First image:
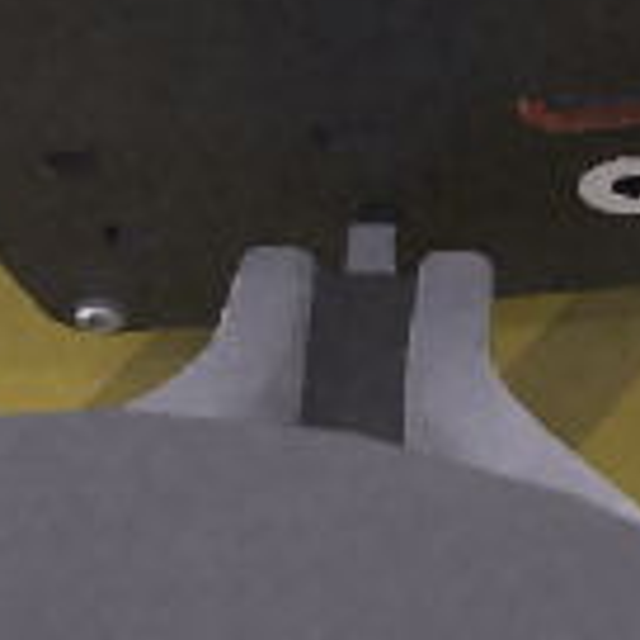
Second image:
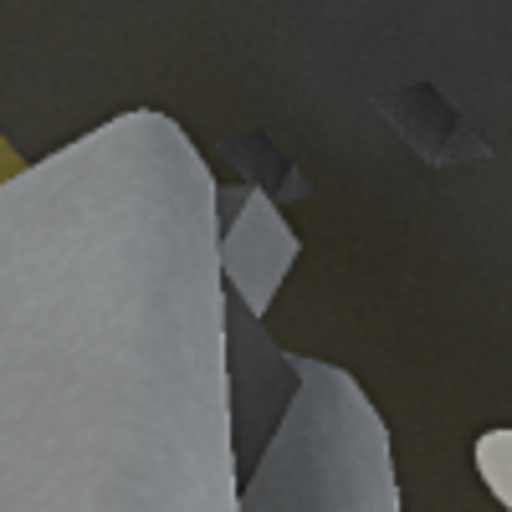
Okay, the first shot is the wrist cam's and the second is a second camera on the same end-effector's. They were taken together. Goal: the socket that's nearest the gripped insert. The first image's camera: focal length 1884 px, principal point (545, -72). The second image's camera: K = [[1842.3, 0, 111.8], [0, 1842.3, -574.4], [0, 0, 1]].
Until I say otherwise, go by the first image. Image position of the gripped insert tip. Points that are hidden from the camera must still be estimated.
(373, 236)

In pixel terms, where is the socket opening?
(378, 211)

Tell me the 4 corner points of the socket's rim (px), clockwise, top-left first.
(347, 202), (396, 197), (408, 220), (360, 225)

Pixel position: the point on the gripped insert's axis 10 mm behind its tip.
(364, 345)

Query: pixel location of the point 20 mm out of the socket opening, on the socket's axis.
(369, 438)

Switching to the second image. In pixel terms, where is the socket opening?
(265, 168)

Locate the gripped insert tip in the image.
(251, 215)

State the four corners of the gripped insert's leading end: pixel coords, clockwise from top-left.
(202, 186), (258, 183), (300, 245), (243, 246)

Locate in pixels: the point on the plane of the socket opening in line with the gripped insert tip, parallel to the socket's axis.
(282, 164)

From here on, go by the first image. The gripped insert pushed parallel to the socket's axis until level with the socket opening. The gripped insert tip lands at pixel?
(374, 203)

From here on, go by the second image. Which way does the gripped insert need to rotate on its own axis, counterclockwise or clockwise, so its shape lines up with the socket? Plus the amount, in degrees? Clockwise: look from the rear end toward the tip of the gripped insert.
Can't tell exactly from this view: probably between 3° counterclockwise and 32° counterclockwise. I'd look again from closer, or from another side.

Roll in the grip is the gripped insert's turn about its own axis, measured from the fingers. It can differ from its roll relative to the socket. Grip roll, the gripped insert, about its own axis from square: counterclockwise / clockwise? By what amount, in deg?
Can't tell exactly from this view: probably between 17° clockwise and 12° counterclockwise. I'd look again from closer, or from another side.

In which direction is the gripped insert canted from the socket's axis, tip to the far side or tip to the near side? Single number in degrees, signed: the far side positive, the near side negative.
4

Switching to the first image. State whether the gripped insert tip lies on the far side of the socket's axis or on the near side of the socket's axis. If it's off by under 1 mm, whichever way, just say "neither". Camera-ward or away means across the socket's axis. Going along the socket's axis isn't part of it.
Near side

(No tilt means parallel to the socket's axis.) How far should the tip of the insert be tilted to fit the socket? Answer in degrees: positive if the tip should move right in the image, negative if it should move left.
-2°

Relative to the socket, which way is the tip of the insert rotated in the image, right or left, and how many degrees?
Right, 2 degrees
